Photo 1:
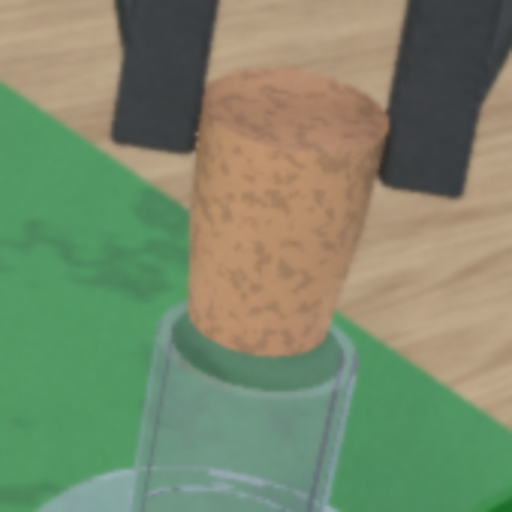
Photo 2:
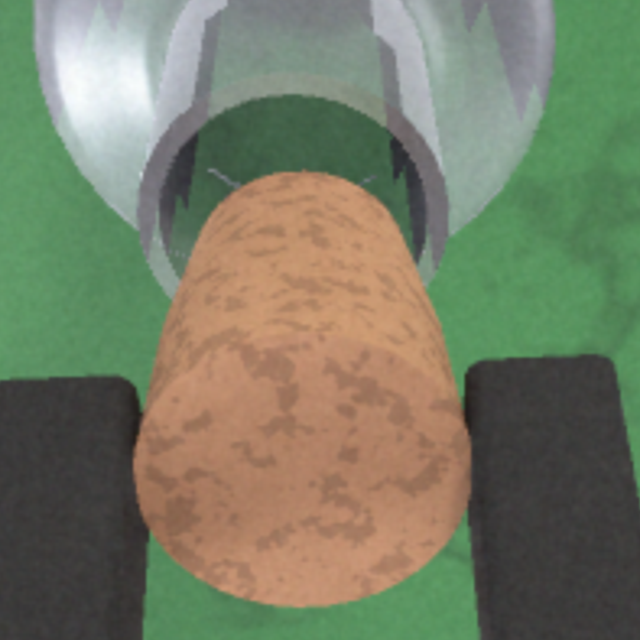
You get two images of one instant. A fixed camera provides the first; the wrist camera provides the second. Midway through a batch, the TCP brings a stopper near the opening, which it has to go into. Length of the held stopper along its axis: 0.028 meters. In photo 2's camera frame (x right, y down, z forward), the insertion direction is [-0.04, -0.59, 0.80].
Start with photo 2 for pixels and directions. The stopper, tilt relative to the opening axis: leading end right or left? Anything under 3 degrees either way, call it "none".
none

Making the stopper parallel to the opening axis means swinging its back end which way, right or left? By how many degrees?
left, 1 degree

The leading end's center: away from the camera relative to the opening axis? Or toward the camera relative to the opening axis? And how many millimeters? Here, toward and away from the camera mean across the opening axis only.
away, 3.4 mm

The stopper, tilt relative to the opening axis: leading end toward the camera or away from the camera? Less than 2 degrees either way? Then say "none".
none

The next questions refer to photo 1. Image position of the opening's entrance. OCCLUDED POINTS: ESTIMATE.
(257, 345)

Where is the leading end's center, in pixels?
(257, 319)

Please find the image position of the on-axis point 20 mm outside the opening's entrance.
(286, 196)

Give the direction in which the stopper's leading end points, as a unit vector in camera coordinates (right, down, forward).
[-0.12, 0.80, 0.58]

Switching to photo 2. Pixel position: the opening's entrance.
(294, 222)

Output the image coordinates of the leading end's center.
(301, 270)

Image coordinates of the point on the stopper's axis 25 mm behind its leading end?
(303, 452)

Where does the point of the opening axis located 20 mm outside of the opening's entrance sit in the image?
(291, 358)

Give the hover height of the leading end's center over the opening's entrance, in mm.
1.6 mm

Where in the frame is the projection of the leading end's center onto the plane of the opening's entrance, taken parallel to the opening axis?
(301, 260)

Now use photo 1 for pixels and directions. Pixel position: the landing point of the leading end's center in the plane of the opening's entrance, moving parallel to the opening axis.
(255, 330)

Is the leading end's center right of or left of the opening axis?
left

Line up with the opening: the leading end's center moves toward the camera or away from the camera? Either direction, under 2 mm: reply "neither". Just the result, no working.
toward

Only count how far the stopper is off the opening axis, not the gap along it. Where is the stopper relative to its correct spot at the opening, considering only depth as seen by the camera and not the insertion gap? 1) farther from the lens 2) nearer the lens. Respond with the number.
1
